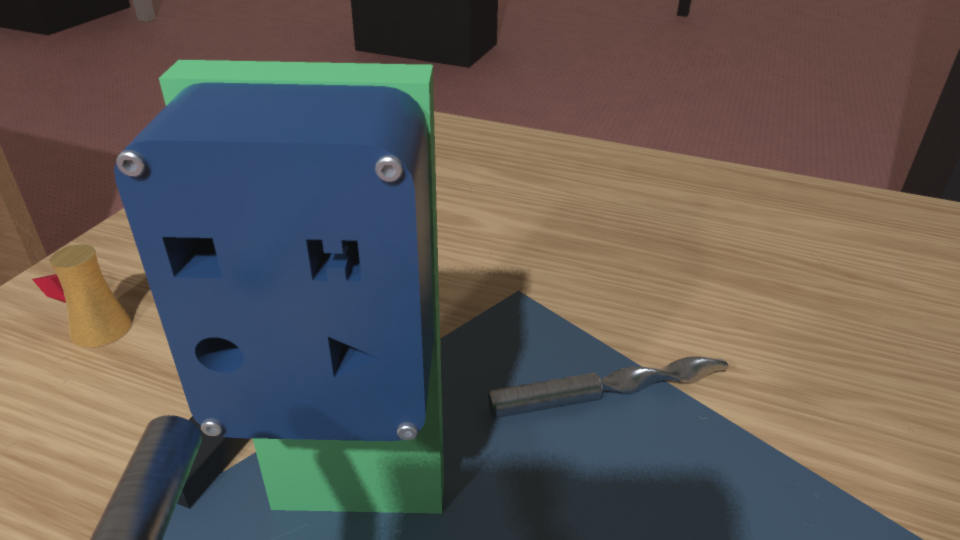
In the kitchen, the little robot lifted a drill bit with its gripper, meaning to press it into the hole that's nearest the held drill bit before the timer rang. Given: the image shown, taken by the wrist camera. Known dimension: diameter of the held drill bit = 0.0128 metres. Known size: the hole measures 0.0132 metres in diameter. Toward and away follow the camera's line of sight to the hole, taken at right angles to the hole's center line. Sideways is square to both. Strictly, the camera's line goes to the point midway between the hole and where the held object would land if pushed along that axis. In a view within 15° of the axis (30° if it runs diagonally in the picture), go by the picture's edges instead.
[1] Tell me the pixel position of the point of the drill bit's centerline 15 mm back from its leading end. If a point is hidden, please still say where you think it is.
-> (153, 480)
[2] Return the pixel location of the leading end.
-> (175, 432)
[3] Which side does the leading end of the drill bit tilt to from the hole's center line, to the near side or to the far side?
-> Far side
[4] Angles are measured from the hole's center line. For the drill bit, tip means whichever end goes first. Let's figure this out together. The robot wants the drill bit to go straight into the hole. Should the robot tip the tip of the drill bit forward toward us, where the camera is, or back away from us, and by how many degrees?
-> Forward toward us, 7.6 degrees.
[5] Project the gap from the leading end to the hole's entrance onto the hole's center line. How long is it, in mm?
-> 30 mm
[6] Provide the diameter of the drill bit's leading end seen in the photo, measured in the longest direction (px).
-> 45
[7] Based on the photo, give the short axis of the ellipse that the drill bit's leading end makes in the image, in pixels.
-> 32
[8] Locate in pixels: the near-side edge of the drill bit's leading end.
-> (182, 417)
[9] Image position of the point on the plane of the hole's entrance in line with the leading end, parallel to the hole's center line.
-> (216, 346)
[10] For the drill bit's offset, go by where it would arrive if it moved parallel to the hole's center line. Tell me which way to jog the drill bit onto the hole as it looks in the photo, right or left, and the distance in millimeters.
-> Right, 2 millimeters
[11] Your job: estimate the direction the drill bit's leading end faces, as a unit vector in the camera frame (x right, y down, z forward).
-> [-0.07, -0.48, 0.87]
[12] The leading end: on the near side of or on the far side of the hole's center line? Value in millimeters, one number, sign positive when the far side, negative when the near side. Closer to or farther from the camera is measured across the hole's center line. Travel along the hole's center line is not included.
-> -3
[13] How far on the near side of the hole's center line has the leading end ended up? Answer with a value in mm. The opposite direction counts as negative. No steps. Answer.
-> 3
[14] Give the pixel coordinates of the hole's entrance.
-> (219, 355)
